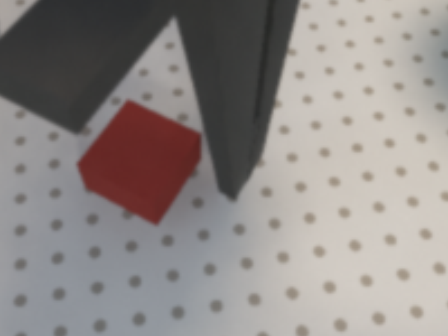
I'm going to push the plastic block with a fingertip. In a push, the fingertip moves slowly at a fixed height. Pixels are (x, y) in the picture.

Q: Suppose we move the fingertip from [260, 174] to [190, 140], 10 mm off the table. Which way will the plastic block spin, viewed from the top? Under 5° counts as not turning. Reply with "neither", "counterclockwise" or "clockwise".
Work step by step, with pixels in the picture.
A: In the picture, it goes mostly left.
The center of mass is at [142, 161]. Projected to the push's height, it's at [141, 157].
The push's line passes above the center of mass.
Pushing left, above the center of mass, turns it counterclockwise.
Answer: counterclockwise
